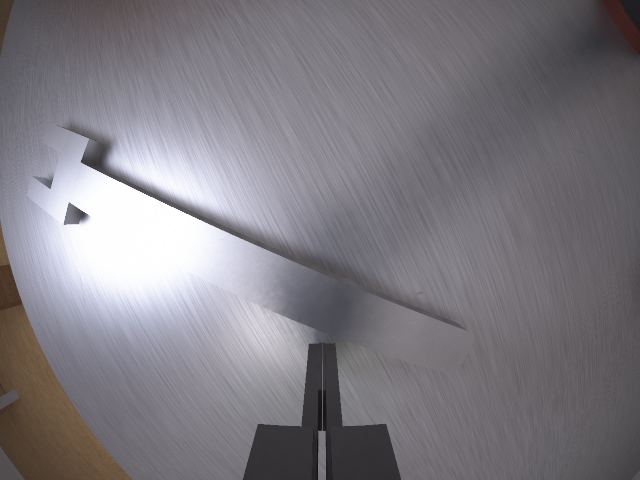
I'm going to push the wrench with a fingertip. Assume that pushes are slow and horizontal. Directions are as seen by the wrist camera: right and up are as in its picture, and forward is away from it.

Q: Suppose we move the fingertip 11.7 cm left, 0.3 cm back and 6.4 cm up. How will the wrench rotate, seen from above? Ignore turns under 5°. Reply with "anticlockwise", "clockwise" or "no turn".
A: no turn
